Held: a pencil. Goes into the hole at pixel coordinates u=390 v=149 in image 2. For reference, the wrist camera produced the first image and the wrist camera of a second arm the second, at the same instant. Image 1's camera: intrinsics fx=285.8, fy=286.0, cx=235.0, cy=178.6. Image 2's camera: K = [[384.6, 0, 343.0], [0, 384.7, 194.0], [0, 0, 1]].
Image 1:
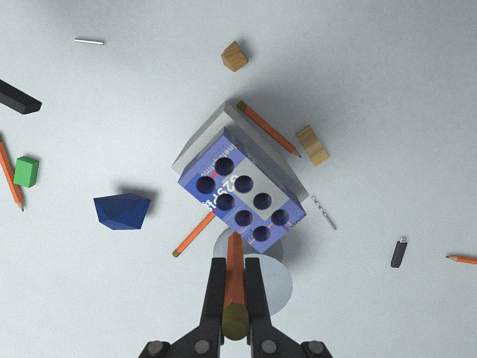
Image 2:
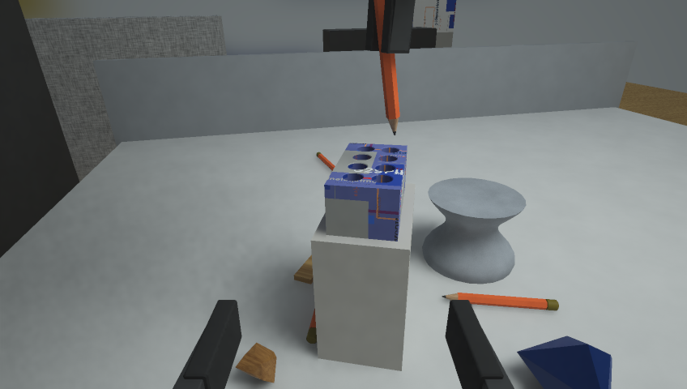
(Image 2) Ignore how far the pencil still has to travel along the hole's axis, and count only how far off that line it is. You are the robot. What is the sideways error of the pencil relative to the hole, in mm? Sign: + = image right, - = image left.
+3 mm
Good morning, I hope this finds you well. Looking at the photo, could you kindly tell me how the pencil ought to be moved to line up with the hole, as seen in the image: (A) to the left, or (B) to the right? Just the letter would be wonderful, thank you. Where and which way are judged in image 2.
A
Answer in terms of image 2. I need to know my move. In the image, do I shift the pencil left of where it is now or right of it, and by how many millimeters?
Left of it, 3 mm
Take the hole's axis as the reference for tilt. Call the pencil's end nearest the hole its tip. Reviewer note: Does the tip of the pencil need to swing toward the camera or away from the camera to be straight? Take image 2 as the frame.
The tip needs to swing 8° toward the camera.
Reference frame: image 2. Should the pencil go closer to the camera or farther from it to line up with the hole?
Farther
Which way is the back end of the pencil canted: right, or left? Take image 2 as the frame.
It's canted left.
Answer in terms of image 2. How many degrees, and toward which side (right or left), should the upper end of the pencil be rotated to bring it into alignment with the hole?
7° to the right
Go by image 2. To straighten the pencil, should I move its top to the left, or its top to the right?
Top to the right
